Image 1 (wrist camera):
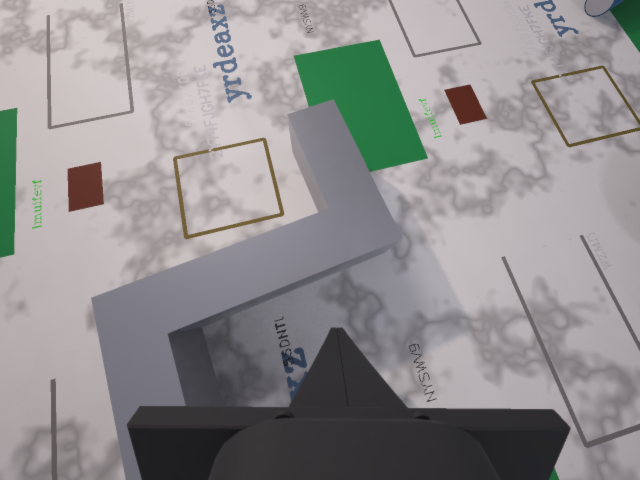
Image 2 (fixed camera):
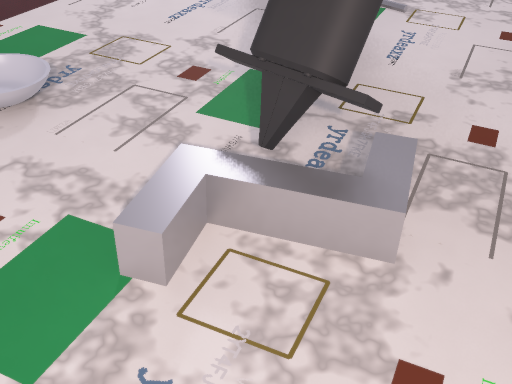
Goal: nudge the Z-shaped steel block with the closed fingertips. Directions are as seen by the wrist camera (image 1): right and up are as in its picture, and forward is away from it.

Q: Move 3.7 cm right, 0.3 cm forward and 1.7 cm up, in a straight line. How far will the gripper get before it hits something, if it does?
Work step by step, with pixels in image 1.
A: Path of the gripper's tip: (336, 336) to (416, 296)
Height above the table: 2.4 cm to 2.6 cm
Nothing is in the way.
Answer: All the way

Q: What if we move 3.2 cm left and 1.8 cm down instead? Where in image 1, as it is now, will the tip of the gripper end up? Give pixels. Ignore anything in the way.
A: (263, 378)

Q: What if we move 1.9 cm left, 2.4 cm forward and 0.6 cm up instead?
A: (298, 309)

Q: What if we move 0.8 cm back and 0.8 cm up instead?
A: (337, 323)

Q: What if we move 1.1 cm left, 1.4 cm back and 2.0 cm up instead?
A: (310, 297)

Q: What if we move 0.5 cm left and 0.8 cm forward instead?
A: (324, 330)
